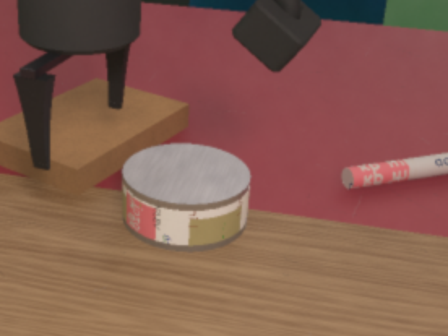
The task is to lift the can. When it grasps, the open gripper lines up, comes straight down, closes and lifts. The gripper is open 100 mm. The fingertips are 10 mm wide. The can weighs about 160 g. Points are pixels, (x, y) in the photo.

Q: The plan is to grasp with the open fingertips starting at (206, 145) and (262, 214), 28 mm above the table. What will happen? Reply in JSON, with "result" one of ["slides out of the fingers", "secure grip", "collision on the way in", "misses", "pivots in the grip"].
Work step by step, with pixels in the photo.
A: Way in: clear.
The fingers overlap it by 7 mm from their tips.
They meet a corner or a slope.
That's too steep for friction to hold.
Answer: {"result": "slides out of the fingers"}
